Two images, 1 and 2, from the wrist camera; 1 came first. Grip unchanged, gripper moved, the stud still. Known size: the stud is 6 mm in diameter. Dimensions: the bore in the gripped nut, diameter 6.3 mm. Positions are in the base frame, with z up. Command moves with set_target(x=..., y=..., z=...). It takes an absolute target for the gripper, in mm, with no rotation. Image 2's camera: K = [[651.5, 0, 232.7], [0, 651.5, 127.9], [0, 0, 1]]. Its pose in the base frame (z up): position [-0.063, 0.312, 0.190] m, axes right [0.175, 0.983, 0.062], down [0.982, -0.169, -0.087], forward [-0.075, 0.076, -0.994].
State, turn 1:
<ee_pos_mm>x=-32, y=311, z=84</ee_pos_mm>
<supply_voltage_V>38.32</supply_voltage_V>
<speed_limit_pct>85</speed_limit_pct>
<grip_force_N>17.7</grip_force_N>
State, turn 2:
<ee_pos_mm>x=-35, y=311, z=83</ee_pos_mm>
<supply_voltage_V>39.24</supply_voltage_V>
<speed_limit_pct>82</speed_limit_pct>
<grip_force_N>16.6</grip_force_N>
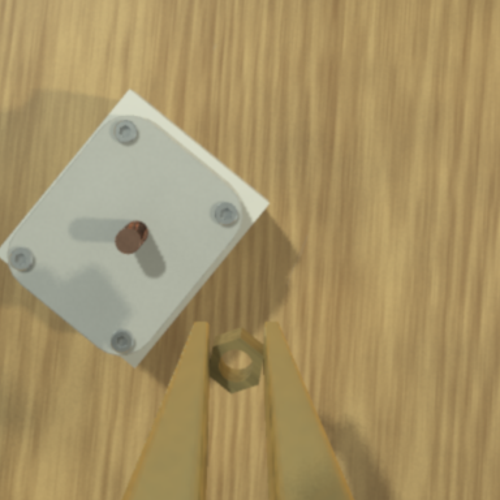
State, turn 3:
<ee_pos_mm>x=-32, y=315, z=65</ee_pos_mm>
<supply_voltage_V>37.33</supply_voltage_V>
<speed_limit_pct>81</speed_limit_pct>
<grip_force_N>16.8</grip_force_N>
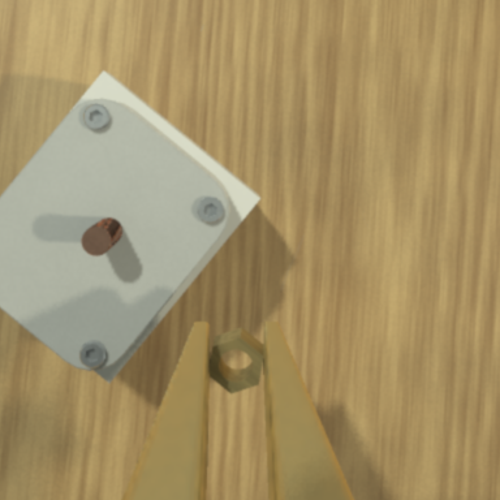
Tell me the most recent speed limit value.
81%

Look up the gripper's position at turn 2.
x=-35, y=311, z=83

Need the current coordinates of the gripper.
x=-32, y=315, z=65
